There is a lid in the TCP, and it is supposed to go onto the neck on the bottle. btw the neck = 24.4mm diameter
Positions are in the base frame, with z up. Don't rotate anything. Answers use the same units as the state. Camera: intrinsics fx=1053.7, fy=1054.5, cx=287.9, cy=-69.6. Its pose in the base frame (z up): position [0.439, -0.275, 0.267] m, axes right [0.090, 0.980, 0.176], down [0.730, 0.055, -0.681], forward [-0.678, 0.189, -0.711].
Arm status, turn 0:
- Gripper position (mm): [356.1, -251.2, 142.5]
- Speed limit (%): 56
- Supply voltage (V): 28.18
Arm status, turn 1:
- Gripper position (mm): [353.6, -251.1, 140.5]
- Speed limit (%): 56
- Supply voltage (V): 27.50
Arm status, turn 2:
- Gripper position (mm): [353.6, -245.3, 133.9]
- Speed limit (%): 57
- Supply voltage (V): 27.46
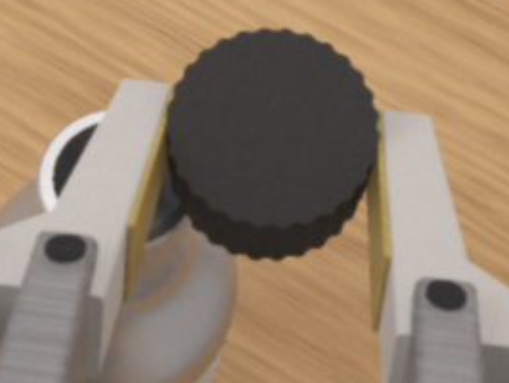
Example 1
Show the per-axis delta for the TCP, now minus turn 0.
[-2.5, 5.9, -8.6]
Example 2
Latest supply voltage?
27.46 V
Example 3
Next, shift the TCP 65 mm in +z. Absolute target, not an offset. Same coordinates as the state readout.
[353.6, -245.3, 198.9]
